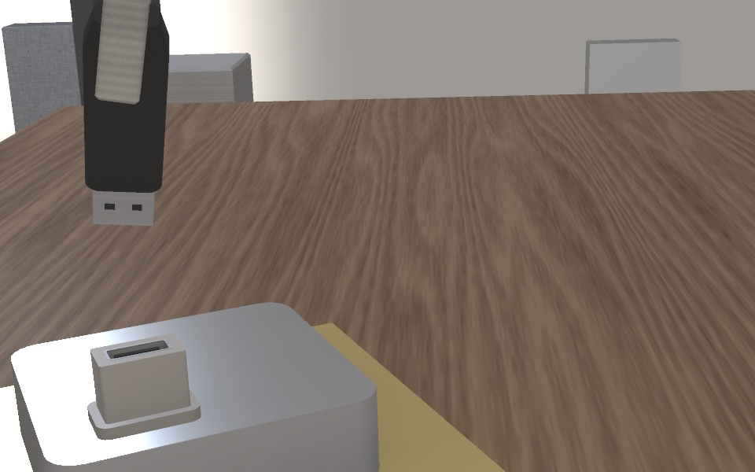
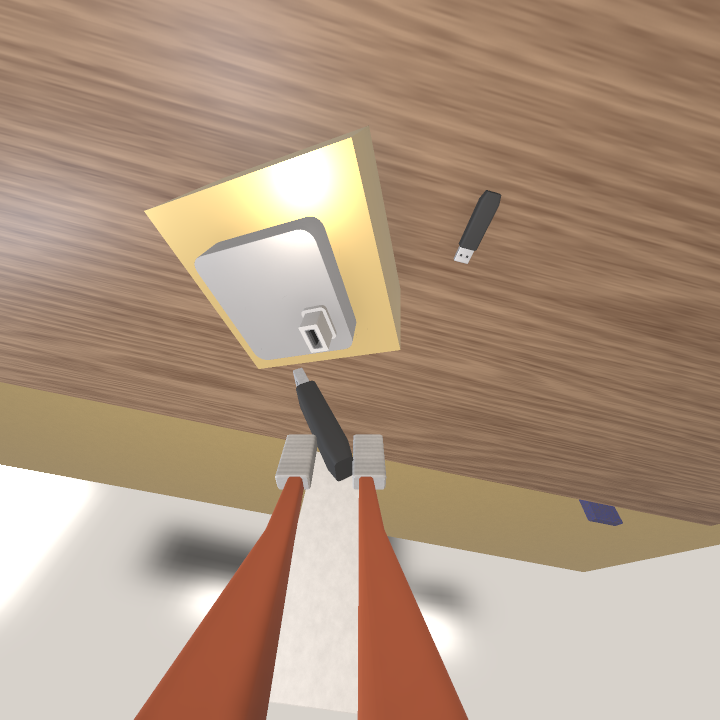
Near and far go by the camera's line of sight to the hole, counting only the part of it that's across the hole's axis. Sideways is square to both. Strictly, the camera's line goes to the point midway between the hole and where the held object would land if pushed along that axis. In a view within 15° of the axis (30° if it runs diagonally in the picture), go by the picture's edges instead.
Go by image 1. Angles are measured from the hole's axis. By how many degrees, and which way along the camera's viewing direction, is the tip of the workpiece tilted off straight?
33.3° away from the camera
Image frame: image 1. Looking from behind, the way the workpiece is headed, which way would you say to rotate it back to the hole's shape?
Counterclockwise.
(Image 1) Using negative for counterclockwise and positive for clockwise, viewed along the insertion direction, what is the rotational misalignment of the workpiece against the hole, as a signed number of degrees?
+14.9°
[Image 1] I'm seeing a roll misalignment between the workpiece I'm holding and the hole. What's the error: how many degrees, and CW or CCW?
14.9° CW
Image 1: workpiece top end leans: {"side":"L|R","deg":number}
{"side":"R","deg":4.6}
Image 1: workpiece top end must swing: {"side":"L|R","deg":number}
{"side":"L","deg":4.6}
